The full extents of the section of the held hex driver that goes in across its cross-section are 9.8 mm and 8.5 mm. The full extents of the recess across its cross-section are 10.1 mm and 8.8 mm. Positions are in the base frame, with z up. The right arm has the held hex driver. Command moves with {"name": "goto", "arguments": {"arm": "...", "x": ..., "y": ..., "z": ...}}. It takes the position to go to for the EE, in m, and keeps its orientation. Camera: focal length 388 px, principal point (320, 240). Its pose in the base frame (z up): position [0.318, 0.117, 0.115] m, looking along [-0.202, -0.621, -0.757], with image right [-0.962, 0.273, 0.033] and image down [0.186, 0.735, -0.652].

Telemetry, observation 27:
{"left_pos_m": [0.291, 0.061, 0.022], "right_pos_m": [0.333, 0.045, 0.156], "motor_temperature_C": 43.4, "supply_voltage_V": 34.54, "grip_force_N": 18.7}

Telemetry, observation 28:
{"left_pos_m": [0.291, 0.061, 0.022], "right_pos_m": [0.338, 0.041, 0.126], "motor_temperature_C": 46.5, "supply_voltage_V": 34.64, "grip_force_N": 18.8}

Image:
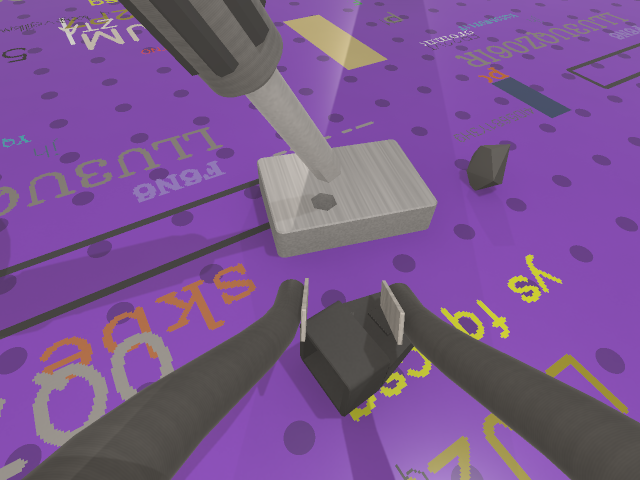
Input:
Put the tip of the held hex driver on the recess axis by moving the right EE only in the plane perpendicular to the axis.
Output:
{"name": "goto", "arguments": {"arm": "right", "x": 0.339, "y": 0.039, "z": 0.126}}
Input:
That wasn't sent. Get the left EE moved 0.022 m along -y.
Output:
{"name": "goto", "arguments": {"arm": "left", "x": 0.291, "y": 0.039, "z": 0.022}}
